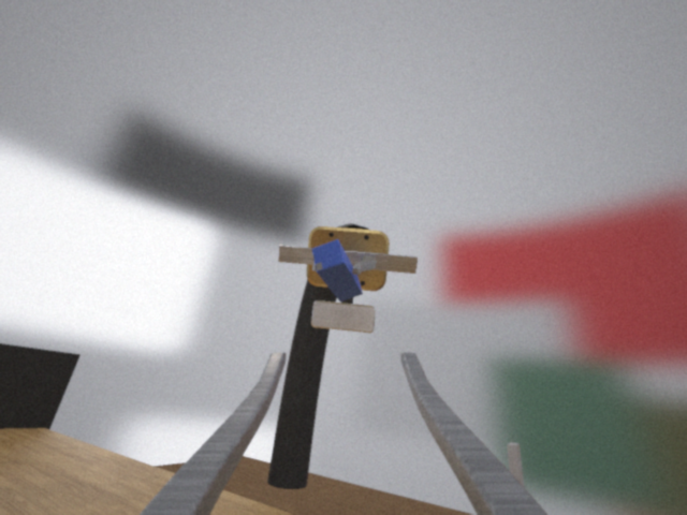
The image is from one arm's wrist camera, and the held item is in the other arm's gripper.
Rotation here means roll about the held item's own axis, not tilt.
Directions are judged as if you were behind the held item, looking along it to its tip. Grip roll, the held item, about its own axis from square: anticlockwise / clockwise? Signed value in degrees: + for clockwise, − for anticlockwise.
+20
